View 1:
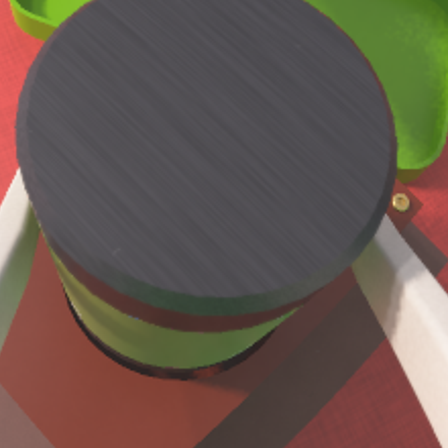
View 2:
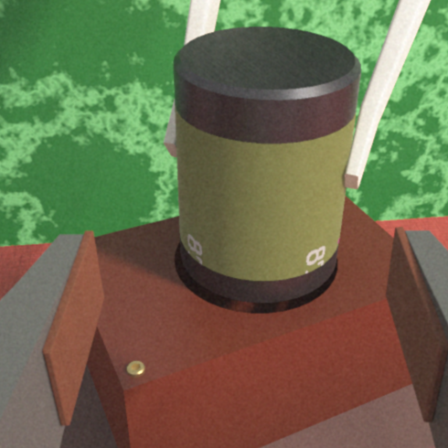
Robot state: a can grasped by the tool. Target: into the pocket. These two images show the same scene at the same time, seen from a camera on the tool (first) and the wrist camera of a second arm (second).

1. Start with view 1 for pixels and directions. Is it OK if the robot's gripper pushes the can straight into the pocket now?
Yes. It's lined up and straight, so slide it straight in.
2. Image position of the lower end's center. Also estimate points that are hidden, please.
(176, 260)
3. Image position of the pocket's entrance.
(178, 262)
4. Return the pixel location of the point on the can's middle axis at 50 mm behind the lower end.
(196, 183)
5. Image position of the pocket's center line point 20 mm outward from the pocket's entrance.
(185, 238)
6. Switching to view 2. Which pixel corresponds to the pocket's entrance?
(256, 256)
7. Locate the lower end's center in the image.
(258, 253)
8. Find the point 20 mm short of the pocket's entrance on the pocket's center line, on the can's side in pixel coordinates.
(257, 211)
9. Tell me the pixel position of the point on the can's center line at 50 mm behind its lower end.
(263, 131)
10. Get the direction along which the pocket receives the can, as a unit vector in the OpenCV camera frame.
[-0.02, 0.84, 0.55]
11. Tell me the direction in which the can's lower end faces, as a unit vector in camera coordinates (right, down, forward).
[-0.02, 0.84, 0.55]
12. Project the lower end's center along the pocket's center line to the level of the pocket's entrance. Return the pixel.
(258, 257)
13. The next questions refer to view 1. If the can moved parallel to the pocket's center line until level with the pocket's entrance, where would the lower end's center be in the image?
(175, 262)
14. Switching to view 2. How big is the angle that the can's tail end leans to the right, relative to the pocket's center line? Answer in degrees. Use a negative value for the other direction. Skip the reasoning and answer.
0
